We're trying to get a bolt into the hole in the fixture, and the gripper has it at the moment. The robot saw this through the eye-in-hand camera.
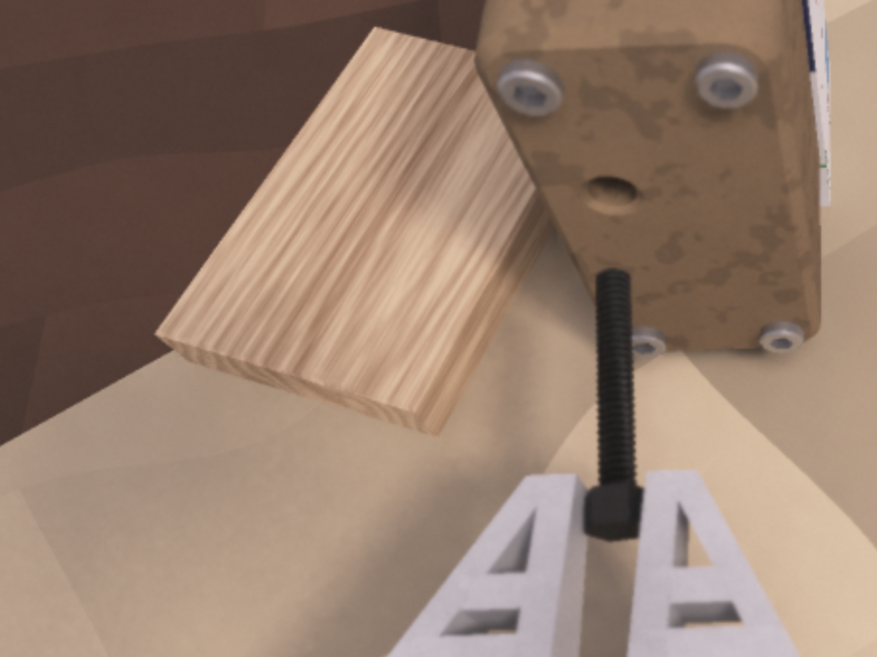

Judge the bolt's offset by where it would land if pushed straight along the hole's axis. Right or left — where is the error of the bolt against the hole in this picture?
Right
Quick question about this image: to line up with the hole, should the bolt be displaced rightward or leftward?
It should be displaced leftward.
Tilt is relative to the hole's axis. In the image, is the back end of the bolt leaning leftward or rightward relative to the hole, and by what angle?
Rightward, 6°
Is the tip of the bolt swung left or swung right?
It's swung left.
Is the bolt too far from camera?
Yes
